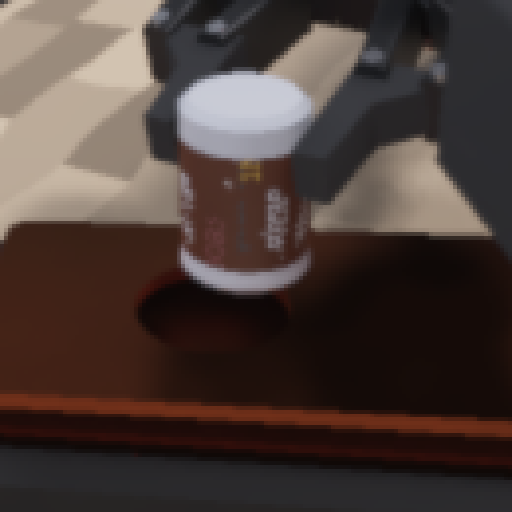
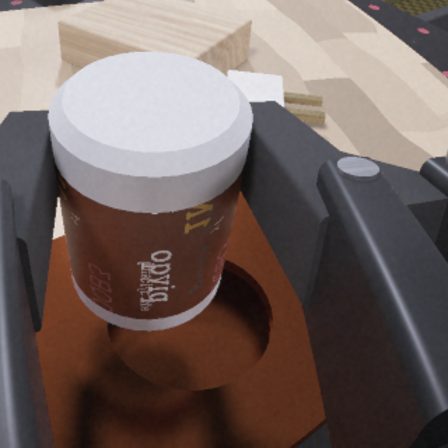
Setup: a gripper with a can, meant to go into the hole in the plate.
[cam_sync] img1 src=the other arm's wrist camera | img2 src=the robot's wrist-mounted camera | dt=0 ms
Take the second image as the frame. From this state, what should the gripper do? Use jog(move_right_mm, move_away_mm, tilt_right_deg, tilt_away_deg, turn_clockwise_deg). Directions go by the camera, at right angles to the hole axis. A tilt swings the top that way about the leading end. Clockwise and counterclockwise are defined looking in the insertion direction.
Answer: jog(9.4, 0.1, -1, 2, 0)
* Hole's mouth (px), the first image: (212, 306)
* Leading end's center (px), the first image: (245, 264)
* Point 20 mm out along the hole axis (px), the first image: (211, 229)
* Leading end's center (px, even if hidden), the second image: (146, 272)
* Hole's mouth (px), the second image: (190, 315)
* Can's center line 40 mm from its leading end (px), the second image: (151, 95)
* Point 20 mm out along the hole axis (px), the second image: (197, 257)
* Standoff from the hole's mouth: 14.9 mm
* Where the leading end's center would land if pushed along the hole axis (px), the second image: (146, 313)
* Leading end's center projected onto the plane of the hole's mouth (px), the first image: (245, 321)

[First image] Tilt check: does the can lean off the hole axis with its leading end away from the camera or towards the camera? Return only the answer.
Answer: Towards

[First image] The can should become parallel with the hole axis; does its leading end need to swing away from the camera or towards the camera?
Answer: Away
